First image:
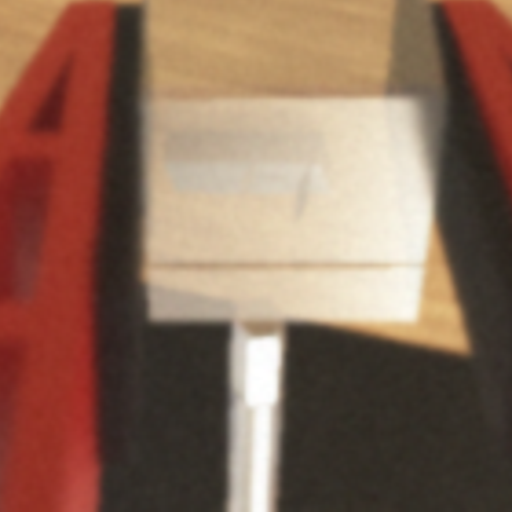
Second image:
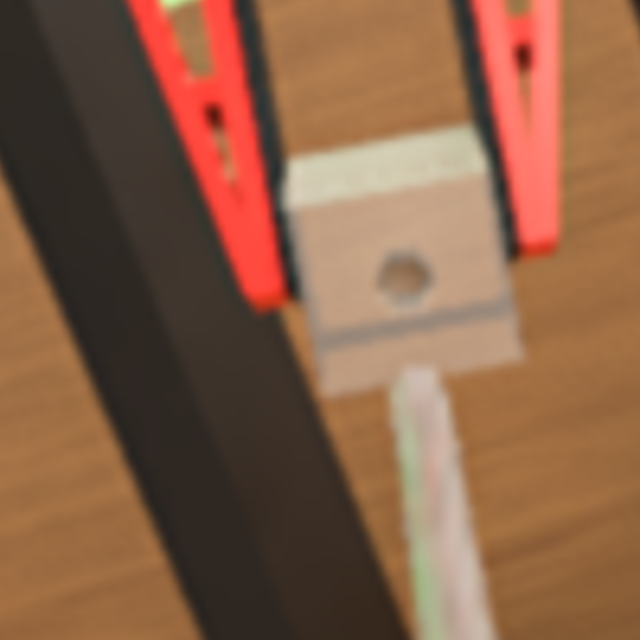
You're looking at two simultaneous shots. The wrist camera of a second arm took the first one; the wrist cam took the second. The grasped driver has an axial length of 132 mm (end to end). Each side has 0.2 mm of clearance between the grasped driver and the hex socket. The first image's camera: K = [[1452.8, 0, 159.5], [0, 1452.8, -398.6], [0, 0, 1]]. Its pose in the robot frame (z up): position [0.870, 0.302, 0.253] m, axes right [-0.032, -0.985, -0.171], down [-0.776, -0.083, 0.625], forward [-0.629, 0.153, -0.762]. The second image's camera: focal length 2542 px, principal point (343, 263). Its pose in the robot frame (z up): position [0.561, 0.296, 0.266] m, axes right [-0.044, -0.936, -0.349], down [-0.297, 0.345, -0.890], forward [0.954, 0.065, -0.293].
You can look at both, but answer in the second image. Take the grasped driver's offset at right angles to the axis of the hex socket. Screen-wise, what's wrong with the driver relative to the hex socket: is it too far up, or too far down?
It's too far down on the screen.
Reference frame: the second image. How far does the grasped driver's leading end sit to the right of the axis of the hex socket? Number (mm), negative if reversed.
+0.2
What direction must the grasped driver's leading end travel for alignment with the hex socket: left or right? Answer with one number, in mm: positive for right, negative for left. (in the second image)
-0.2
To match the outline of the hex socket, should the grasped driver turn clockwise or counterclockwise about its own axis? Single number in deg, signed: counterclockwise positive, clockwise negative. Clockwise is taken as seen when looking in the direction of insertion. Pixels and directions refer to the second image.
+8.6
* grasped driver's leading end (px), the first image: (259, 317)
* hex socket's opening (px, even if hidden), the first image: (274, 205)
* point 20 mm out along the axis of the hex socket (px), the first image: (267, 354)
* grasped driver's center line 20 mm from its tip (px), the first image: (254, 439)
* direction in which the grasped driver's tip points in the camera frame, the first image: [-0.02, -0.83, -0.56]
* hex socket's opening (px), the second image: (405, 285)
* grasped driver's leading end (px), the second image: (417, 390)
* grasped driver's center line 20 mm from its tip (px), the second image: (429, 466)
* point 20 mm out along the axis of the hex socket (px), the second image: (415, 343)
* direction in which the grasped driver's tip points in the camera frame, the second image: [-0.01, -0.22, 0.98]
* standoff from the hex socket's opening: 21.0 mm
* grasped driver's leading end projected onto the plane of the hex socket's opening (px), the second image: (407, 325)
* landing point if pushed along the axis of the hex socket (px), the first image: (265, 161)
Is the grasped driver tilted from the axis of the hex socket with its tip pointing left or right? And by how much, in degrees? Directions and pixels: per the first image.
0.0°
